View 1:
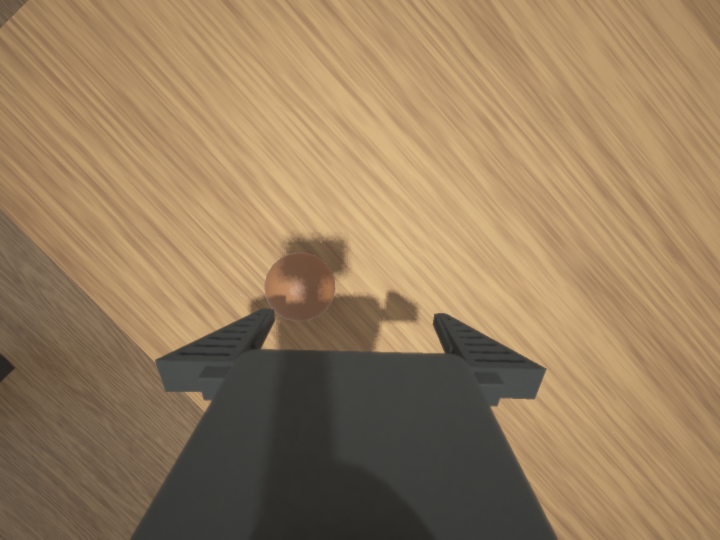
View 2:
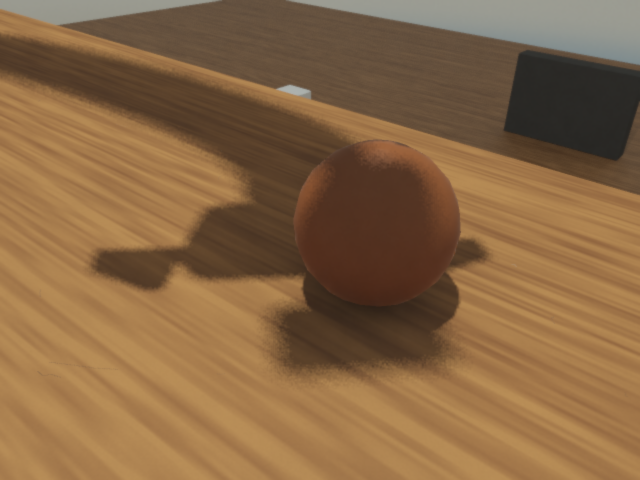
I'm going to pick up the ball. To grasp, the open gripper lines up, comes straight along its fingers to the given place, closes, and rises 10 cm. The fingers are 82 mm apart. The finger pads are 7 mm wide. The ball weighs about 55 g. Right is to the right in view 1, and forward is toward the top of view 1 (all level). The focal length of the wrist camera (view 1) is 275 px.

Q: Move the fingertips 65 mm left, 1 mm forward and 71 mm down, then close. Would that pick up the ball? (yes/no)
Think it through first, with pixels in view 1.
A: Open fingertips: (216, 292) and (323, 295)
Their height above the table: 40 mm
Way in: a finger hits the ball at (322, 300).
Answer: no

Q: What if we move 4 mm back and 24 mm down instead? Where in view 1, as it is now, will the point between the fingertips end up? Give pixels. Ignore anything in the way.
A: (354, 314)

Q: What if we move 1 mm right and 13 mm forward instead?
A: (355, 290)

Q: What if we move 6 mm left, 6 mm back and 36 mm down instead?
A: (344, 313)

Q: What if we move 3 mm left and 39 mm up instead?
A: (346, 340)
